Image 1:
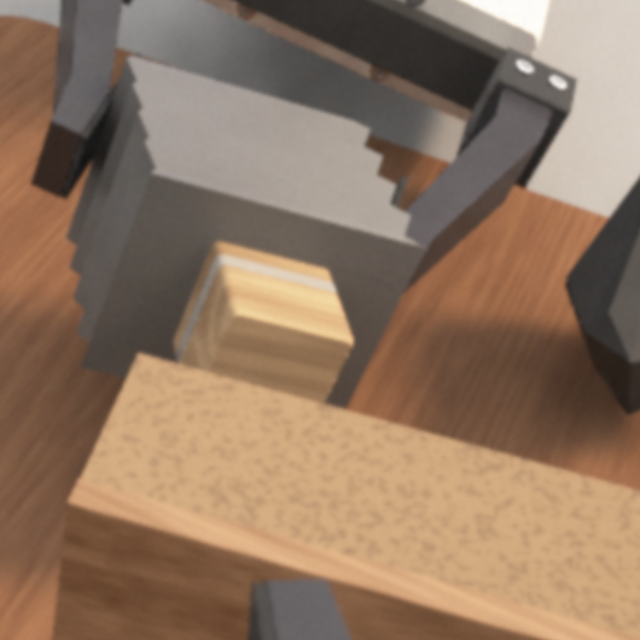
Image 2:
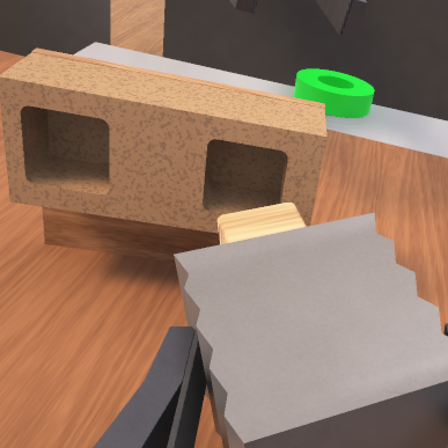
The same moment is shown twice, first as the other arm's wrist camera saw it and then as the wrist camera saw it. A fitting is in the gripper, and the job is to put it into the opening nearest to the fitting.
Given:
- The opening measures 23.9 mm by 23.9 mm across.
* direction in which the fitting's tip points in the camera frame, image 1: [0.10, 0.64, -0.76]
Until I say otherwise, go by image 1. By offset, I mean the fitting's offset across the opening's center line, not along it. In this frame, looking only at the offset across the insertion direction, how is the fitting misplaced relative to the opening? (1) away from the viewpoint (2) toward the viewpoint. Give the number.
1
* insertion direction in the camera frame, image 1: [-0.27, 0.67, -0.69]
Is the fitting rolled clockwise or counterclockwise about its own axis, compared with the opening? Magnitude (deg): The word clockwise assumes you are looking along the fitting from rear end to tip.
counterclockwise, 11°
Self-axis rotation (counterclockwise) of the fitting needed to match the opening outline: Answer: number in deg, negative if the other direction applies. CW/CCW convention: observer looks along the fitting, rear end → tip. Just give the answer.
-11
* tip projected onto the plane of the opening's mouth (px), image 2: (262,194)
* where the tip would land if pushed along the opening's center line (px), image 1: (228,497)
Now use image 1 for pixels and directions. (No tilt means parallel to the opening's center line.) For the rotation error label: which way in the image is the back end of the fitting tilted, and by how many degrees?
Left, 20°
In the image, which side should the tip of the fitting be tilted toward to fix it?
Left
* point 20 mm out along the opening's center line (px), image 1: (300,408)
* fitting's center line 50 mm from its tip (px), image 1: (228,227)
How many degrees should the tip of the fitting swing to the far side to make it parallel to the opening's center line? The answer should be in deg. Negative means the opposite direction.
9
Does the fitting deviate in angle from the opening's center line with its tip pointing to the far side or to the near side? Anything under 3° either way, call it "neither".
near side
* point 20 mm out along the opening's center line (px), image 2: (239,211)
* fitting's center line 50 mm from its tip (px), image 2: (319,372)
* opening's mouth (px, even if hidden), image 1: (272,494)
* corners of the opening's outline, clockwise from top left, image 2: (207,137), (289,152), (277,222), (201,210)
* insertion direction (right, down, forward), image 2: [-0.07, -0.57, 0.82]
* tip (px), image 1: (270,380)
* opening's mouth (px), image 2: (244,181)
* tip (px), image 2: (257,237)
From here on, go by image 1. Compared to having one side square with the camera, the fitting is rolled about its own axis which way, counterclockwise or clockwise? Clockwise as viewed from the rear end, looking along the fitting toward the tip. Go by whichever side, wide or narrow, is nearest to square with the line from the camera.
counterclockwise
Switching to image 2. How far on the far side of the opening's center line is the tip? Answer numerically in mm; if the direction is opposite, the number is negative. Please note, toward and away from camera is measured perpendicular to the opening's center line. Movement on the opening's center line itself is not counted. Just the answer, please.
3
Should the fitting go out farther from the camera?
No
